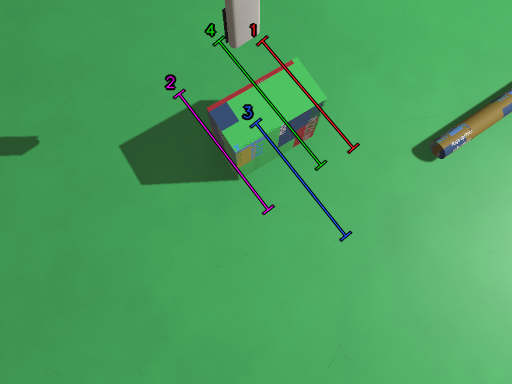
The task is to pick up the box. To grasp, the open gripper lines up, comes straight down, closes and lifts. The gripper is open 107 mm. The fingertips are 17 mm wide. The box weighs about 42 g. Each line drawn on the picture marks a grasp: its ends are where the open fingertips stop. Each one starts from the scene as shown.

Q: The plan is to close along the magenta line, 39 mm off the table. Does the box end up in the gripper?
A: Yes

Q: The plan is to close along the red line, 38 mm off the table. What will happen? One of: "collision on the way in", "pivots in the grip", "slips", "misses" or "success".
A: success
